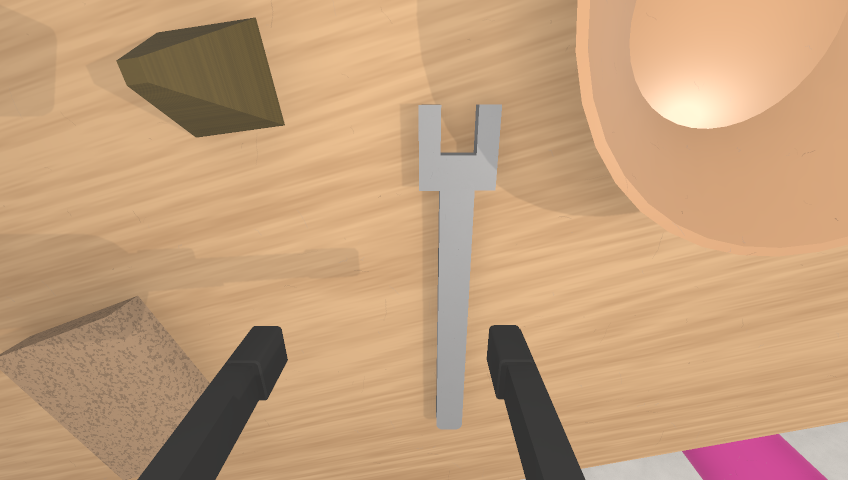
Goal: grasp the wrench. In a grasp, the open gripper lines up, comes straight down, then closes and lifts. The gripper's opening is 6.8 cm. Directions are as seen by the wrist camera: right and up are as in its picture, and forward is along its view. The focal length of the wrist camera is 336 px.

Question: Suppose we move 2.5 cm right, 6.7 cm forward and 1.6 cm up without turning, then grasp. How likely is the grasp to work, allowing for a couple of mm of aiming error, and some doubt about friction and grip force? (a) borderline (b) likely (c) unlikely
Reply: b

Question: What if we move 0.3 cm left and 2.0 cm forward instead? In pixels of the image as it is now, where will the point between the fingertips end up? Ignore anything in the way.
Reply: [384, 328]

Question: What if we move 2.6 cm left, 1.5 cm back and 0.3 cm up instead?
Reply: [292, 349]

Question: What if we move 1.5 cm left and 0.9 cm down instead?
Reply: [342, 370]

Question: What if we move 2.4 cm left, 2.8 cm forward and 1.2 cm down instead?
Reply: [336, 351]
